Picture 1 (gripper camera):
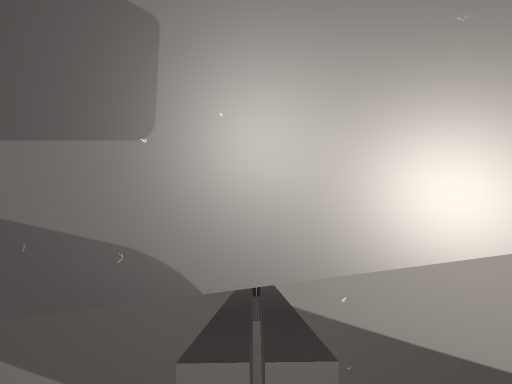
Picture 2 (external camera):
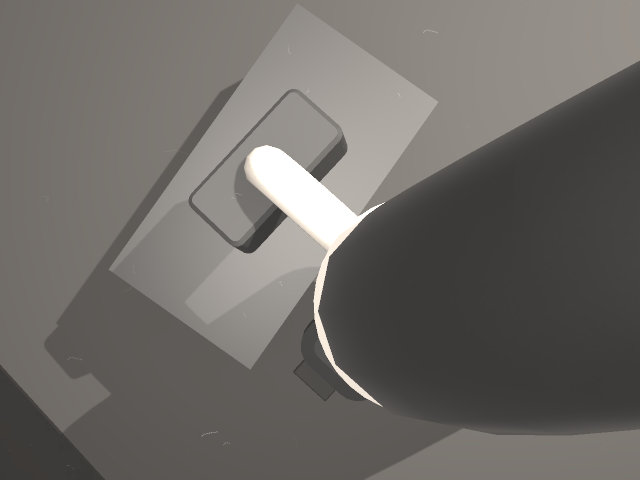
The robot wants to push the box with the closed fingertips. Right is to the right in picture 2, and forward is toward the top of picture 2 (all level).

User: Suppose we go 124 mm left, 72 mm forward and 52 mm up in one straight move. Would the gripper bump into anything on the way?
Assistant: Yes.
